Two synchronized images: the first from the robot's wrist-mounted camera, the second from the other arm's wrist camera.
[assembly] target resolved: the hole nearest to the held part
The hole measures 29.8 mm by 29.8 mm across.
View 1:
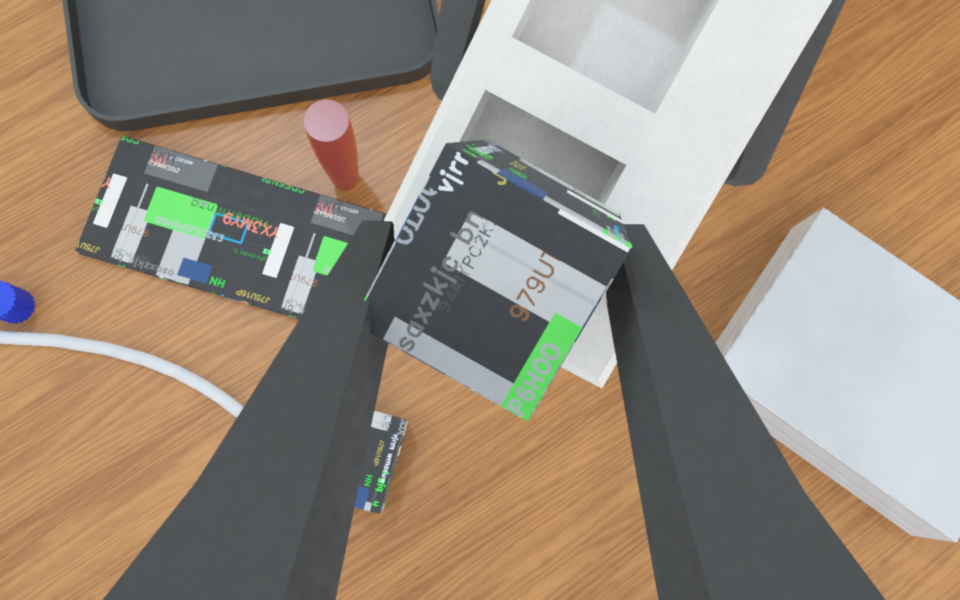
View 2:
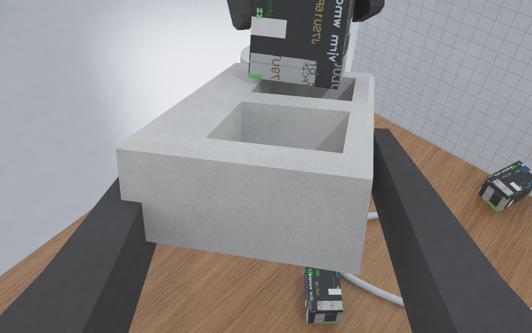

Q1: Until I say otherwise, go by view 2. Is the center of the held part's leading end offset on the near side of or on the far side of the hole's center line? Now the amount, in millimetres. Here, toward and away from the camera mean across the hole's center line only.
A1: far side, 7.5 mm
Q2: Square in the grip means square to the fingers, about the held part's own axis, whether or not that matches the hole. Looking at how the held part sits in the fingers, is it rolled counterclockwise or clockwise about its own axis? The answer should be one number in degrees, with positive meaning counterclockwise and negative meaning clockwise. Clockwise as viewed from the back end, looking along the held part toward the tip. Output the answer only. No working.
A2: -28
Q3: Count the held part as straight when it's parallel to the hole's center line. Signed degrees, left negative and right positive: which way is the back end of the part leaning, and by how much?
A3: +2°
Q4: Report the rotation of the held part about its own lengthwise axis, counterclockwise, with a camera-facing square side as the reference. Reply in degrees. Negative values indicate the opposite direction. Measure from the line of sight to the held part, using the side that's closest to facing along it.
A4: -8
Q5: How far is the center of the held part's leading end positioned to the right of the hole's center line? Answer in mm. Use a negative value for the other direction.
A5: -2.7
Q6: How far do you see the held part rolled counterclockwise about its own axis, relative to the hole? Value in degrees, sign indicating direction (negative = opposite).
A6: -1
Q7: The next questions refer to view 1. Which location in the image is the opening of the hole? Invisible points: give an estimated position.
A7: (518, 198)
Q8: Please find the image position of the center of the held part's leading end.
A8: (517, 241)
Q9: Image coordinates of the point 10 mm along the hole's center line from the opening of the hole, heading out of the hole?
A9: (515, 204)
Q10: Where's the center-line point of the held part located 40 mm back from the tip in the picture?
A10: (493, 277)
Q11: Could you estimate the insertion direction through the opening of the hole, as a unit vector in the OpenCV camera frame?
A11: [0.09, -0.22, 0.97]
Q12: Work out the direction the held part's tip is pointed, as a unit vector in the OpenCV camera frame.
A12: [0.12, -0.20, 0.97]
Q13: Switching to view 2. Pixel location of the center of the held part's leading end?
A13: (299, 73)
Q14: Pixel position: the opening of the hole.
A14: (307, 84)
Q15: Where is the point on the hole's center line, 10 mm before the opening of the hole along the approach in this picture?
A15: (309, 52)
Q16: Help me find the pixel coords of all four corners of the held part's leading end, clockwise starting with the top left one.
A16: (248, 77), (268, 60), (344, 70), (337, 89)
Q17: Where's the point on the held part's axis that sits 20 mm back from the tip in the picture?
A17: (306, 11)
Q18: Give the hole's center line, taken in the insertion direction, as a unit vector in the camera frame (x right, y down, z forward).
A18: [-0.03, 0.91, 0.41]
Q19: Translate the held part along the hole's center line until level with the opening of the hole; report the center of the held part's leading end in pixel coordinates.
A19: (299, 78)
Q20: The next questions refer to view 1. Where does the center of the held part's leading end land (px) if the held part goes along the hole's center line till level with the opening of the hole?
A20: (518, 240)
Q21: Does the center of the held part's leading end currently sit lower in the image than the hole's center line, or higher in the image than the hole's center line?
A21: lower
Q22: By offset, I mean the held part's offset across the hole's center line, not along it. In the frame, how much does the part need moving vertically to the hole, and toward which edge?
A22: 8.0 mm, toward the top edge
